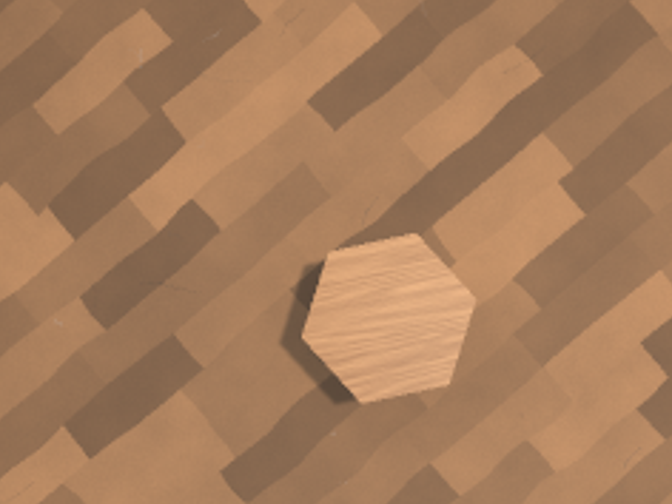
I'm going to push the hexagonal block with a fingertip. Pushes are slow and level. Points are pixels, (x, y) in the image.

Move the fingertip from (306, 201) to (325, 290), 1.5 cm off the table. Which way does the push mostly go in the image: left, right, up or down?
down

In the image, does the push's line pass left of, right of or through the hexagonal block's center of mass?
Left of it

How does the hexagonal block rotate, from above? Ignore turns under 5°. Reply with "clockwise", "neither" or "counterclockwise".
counterclockwise
